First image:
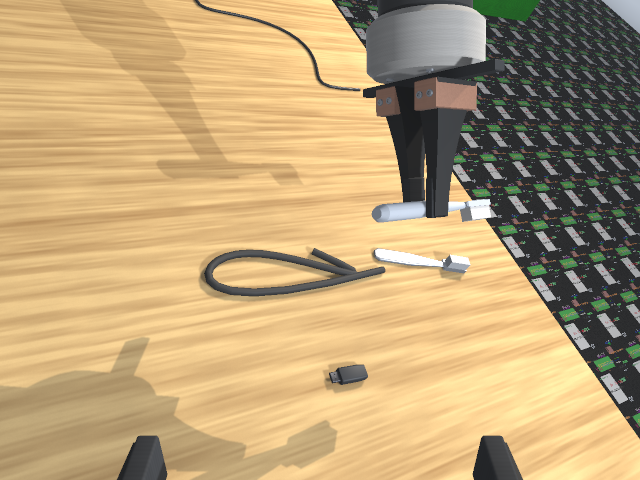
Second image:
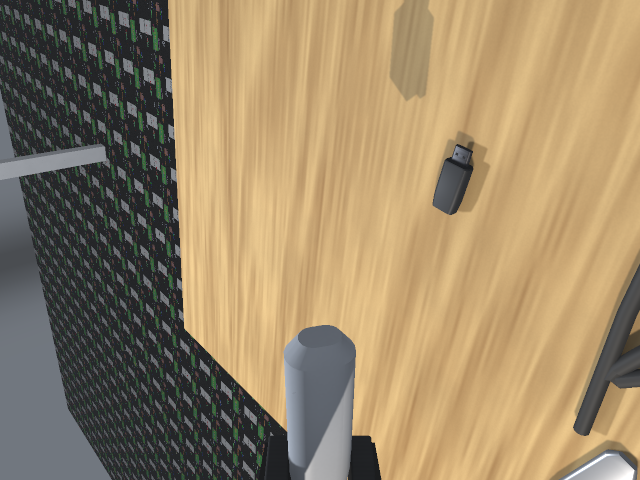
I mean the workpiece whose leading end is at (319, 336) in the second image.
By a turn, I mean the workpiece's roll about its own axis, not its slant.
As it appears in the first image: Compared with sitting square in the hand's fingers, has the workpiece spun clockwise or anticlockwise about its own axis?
anticlockwise
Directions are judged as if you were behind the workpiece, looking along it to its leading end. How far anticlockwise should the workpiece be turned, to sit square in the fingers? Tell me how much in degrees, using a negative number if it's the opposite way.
+13.7
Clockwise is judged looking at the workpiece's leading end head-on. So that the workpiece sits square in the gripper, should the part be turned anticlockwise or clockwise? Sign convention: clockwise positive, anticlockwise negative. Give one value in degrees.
+13.7
